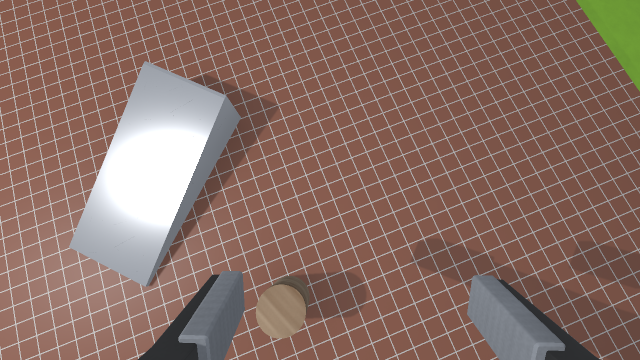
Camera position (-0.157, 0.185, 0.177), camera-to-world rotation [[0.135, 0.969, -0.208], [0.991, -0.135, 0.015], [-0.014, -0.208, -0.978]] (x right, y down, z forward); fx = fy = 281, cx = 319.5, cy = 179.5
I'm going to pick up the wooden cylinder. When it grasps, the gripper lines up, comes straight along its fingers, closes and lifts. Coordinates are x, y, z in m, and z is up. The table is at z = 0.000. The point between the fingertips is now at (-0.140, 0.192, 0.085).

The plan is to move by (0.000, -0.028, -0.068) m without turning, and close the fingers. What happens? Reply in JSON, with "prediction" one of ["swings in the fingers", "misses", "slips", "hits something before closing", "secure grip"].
{"prediction": "secure grip"}

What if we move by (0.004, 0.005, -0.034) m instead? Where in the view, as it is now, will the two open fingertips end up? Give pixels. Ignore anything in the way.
(278, 285) and (442, 288)

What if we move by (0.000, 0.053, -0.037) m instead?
(387, 259) and (545, 261)

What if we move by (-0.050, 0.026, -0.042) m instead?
(312, 161) and (453, 162)

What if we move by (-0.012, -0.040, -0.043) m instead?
(183, 259) and (330, 262)

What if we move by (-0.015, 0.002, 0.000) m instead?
(247, 241) and (463, 244)
